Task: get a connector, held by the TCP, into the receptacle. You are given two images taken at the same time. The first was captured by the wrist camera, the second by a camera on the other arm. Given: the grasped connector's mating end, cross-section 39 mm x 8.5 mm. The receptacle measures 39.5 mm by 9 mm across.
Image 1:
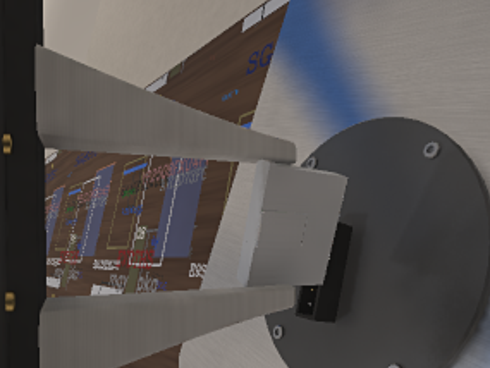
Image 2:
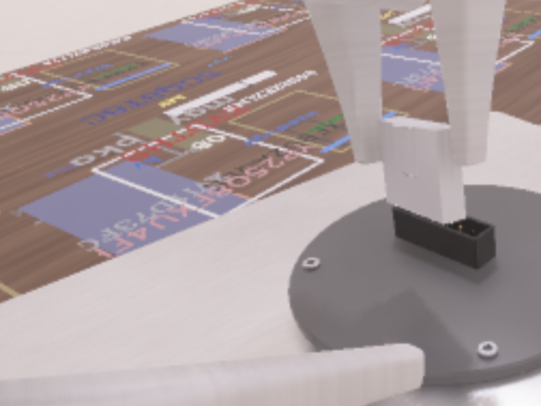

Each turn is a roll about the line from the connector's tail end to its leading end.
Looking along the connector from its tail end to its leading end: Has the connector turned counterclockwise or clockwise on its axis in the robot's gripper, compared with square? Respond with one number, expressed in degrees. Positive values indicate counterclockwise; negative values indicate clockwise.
-17

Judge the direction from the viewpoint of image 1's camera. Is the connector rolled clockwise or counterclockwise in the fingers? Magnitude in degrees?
17° clockwise
